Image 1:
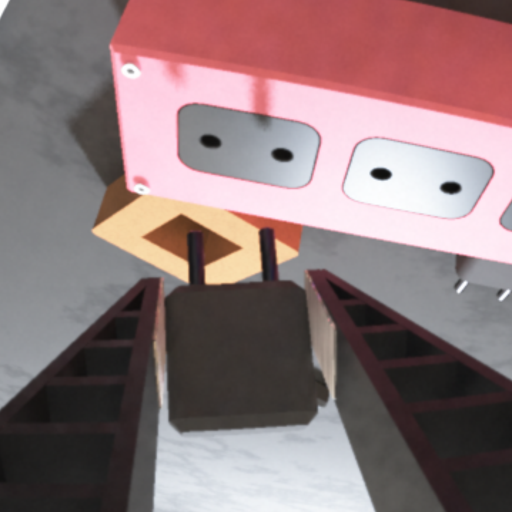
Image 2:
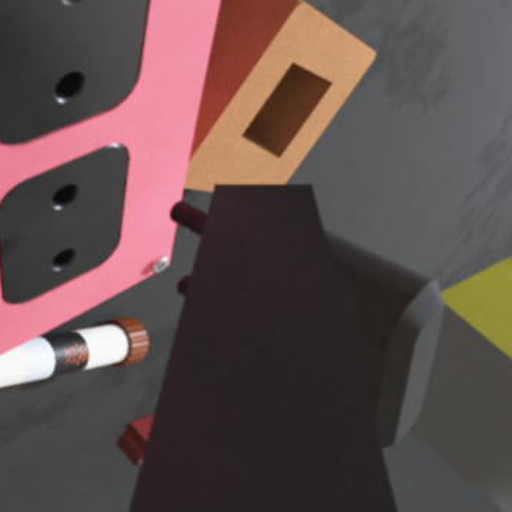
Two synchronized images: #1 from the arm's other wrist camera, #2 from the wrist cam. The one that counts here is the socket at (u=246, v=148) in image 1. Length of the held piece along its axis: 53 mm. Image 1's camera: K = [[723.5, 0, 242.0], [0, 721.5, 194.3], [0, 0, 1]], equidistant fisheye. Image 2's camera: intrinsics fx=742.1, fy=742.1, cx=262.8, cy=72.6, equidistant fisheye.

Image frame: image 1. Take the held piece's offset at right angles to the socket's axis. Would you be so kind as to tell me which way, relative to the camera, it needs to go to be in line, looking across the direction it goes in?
Toward the camera
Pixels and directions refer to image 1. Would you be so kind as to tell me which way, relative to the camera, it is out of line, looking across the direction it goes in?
Away from the camera
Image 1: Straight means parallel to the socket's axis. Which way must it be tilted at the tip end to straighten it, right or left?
right
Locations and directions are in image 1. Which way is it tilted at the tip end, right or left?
left
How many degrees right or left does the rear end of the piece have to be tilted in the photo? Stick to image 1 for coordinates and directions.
15° left.
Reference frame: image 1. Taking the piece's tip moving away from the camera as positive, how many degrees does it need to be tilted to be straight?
5°
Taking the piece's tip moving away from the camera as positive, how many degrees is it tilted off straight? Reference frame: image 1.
-5°
